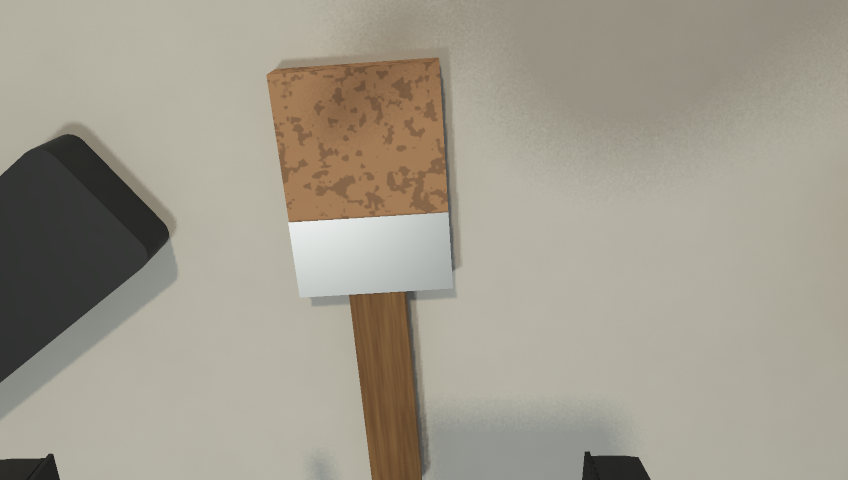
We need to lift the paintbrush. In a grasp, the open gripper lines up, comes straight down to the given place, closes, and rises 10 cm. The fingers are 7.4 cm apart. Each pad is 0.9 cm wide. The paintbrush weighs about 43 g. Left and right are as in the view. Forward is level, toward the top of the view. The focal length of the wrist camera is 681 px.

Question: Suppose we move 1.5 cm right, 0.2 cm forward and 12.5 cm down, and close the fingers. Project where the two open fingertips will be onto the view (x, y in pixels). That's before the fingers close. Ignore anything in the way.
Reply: (308, 195) and (546, 193)

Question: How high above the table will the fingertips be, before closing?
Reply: 0.9 cm

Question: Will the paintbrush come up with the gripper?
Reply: No

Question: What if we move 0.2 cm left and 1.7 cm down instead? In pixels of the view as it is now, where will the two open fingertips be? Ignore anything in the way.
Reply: (99, 408) and (549, 405)
